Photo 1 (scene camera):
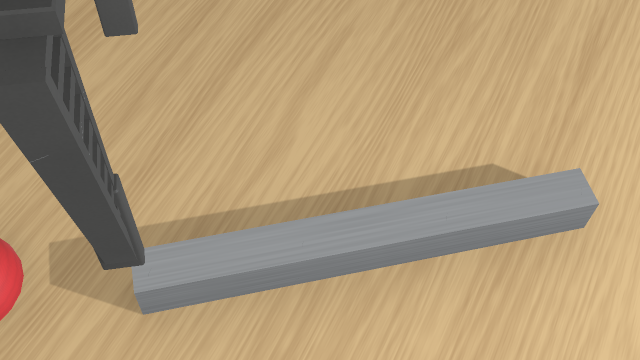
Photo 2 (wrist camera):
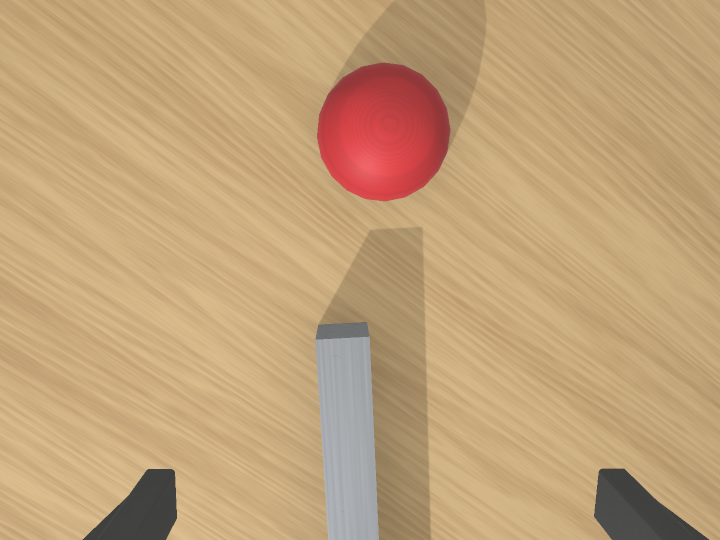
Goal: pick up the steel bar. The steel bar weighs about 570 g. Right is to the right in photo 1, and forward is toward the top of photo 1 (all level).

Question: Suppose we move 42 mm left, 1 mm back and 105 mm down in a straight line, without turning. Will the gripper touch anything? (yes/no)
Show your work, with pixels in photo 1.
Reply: Path of the gripper's tip: [122, 131] to [72, 284]
Height above the table: 92 mm to -13 mm
After 100 mm, a finger hits the table at [68, 178].
Answer: yes
